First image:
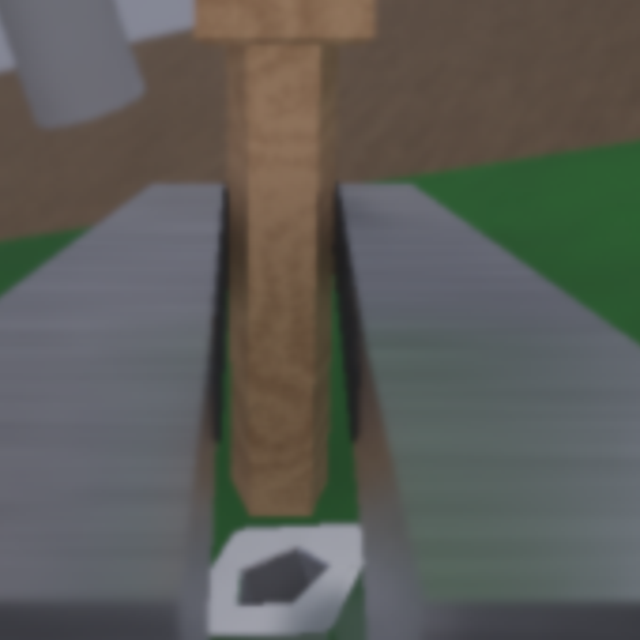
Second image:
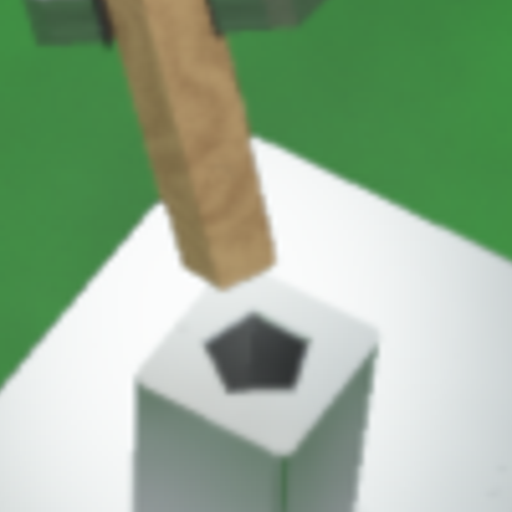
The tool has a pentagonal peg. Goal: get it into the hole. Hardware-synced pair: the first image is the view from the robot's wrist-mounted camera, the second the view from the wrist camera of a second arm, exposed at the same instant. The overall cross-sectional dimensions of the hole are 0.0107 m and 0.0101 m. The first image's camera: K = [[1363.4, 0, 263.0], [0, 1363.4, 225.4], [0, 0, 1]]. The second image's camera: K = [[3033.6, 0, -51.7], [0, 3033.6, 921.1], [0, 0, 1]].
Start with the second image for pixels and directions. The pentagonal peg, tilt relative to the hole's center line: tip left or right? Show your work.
Tip at [234, 261]
20 mm back along its center line: [190, 92]
If it were straight, that would be at [245, 117]
The difference has a component of 56.9 px left
At about 10.75 px/mm, that's 56.9 / 10.75 = 5.3 mm
Its back end leans asin(5.3 / 20) = 15° that way, so its tip points right
So: right
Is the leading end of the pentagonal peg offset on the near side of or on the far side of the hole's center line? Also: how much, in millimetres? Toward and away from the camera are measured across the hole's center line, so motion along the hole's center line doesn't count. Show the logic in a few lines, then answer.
The second image: tip at [234, 261], hole at [257, 354]
The first image: tip at [279, 493], hole at [279, 577]
Let g be the gap along the axis, d the offset away from the second image's camera, and s the offset to the right in the second image
s ≈ -3.1 mm
In the second image it looks 8.8 mm out along the axis: 0.63 g + 0.78 d + 0.01 s = 8.8
In the first image it looks 8.1 mm out along the axis: 0.85 g - 0.52 d + 0.03 s = 8.1
Solving: g = 11.1 mm, d = 2.4 mm
So: far side, 2.4 mm
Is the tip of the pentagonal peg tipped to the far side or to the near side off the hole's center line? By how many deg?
near side, 11 degrees
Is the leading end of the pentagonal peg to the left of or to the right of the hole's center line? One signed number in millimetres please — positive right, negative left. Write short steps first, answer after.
Tip at [234, 261], hole at [257, 354]
Gap along the axis ≈ 11.1 mm
Pushed straight in, it lands at [229, 333]
Its miss has a component of 30.4 px left
Scale that way ≈ 9.88 px/mm
Offset = 30.4 / 9.88 = 3.1 mm
So: -3.1
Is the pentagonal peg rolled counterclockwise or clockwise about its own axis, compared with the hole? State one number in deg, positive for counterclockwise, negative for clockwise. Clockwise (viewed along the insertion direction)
+20
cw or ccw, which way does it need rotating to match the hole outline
cw
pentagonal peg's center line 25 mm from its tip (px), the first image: [281, 286]
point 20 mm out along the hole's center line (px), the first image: [225, 419]
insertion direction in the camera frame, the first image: [0.29, 0.91, 0.30]
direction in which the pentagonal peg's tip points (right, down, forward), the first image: [0.00, 0.89, 0.45]
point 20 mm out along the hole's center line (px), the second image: [269, 220]
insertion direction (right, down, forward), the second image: [0.03, 0.48, 0.88]
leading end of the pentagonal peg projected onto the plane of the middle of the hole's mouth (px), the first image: [308, 580]
